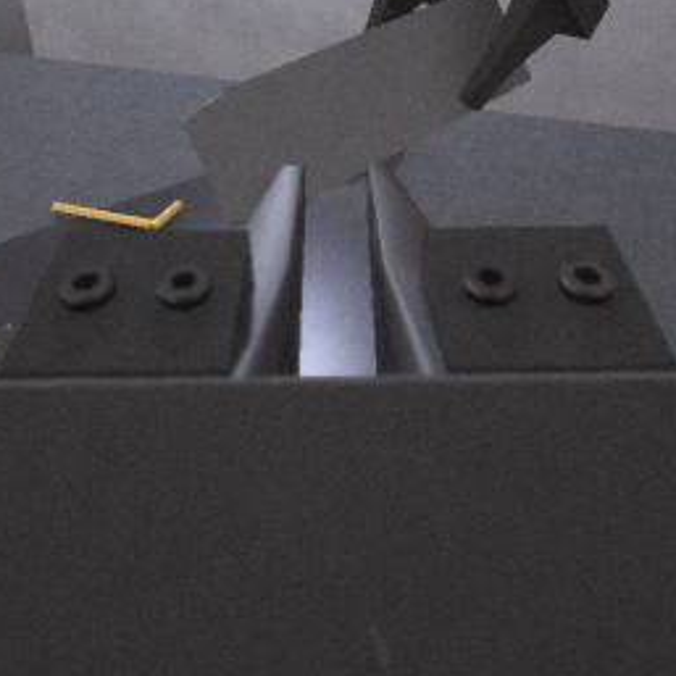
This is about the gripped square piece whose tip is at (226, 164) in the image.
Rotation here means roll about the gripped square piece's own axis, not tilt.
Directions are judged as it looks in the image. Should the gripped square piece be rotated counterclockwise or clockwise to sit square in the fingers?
clockwise
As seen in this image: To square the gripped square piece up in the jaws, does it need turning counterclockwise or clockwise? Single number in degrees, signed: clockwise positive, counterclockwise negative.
30.1
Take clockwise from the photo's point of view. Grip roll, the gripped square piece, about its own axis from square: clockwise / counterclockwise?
counterclockwise
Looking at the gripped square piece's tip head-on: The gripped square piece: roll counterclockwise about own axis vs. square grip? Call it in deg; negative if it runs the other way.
30.1
